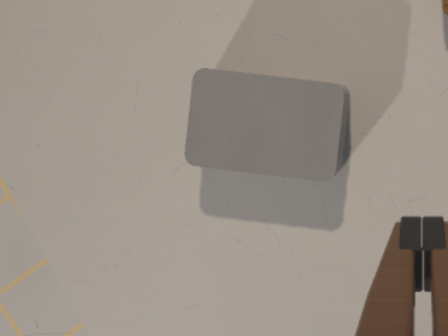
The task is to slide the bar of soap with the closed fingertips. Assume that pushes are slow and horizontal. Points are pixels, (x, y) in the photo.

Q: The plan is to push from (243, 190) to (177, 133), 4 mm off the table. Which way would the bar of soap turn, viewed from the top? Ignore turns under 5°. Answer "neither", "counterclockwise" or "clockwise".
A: clockwise
